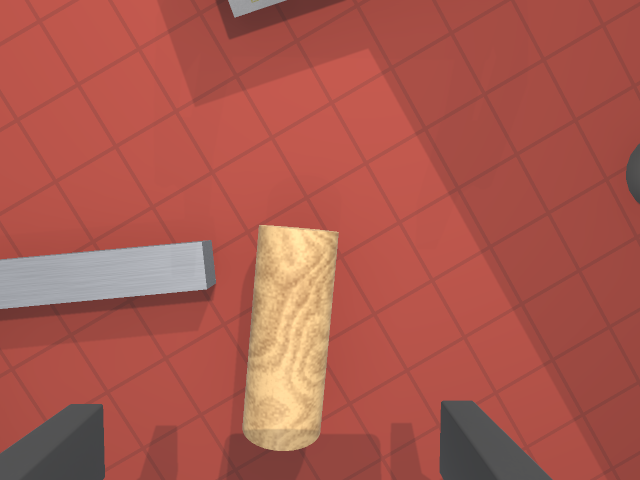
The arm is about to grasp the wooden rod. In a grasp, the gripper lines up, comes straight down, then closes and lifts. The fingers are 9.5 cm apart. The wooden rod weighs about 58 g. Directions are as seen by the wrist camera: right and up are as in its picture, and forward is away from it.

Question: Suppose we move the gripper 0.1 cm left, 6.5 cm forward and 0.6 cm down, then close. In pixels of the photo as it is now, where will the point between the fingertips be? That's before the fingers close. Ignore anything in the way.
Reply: (290, 376)

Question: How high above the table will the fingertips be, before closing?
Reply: 2.1 cm

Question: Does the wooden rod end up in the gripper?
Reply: Yes

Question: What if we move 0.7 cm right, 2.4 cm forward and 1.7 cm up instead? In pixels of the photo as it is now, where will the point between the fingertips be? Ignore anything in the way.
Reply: (302, 354)

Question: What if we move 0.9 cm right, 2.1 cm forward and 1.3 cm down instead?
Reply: (308, 443)

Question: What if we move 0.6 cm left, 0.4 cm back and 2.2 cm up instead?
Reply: (251, 364)
